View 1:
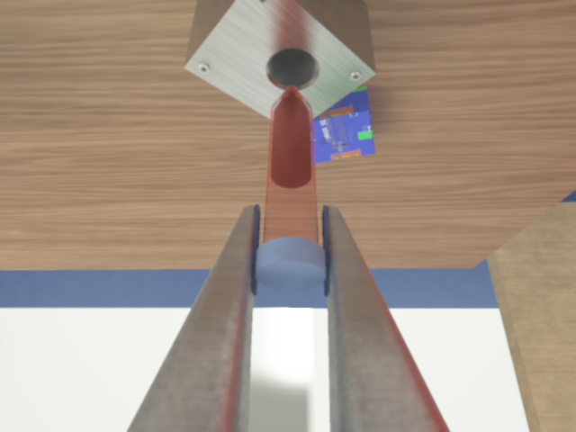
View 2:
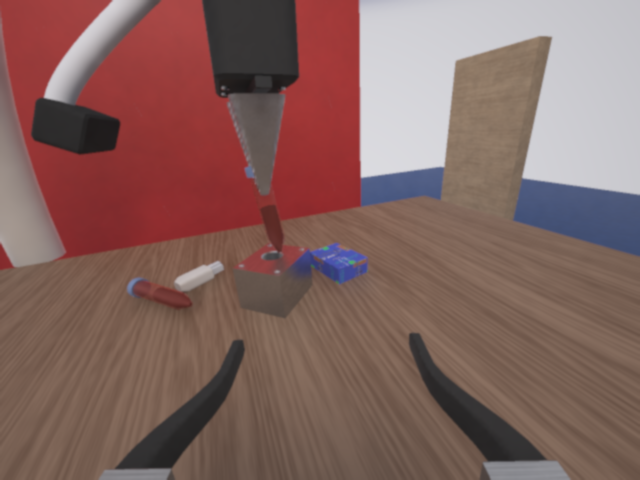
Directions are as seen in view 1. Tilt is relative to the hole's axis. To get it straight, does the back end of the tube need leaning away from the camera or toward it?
Away from the camera

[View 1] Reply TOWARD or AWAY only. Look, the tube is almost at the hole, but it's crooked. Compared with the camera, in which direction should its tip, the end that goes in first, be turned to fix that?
TOWARD

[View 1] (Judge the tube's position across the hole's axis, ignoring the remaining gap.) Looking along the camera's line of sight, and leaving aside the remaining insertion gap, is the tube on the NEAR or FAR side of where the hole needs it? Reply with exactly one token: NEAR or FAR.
FAR
